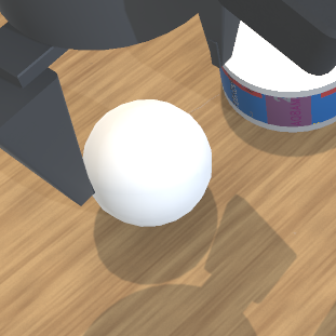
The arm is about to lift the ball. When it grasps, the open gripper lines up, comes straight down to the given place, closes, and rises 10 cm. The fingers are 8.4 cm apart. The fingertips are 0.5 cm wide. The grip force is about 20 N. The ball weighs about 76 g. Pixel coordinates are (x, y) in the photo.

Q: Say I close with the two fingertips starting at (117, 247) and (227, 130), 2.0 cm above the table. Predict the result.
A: It's held firmly, and lifts cleanly.
